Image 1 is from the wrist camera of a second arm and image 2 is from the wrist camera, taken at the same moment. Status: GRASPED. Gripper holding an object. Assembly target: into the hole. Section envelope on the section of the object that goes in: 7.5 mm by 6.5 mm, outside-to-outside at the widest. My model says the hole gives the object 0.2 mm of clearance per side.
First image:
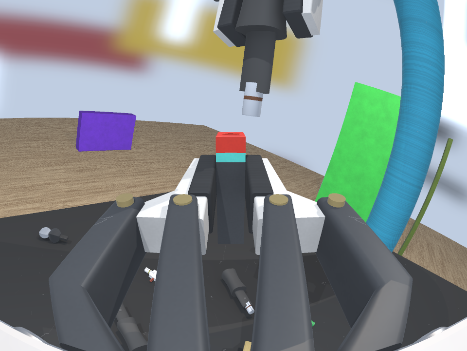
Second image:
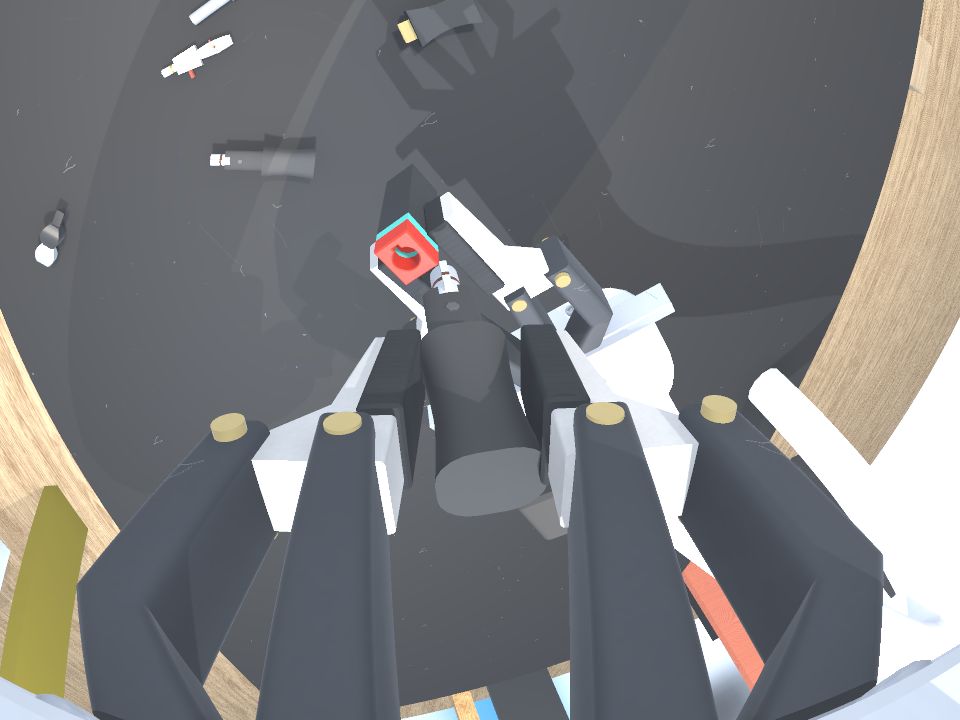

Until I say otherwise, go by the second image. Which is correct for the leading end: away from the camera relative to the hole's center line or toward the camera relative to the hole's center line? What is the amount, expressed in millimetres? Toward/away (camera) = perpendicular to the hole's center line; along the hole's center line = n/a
0.0 mm
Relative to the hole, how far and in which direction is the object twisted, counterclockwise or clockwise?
It's twisted 33° clockwise.
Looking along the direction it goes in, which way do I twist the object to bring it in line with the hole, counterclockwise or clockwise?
Twist it 33° counterclockwise.
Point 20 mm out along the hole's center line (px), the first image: [230, 79]
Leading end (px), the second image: [443, 275]
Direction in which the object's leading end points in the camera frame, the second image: [-0.17, -0.65, 0.75]
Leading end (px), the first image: [250, 115]
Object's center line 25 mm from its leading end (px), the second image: [458, 341]
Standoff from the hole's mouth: 7.0 mm
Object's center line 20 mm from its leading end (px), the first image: [258, 59]
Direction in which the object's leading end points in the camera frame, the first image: [-0.12, 0.95, 0.29]
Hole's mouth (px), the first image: [230, 133]
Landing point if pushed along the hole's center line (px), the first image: [250, 135]
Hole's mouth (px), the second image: [406, 259]
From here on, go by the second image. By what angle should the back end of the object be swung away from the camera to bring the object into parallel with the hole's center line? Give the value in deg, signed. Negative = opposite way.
4
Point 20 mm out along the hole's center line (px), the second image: [402, 310]
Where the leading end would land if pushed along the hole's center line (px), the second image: [442, 259]
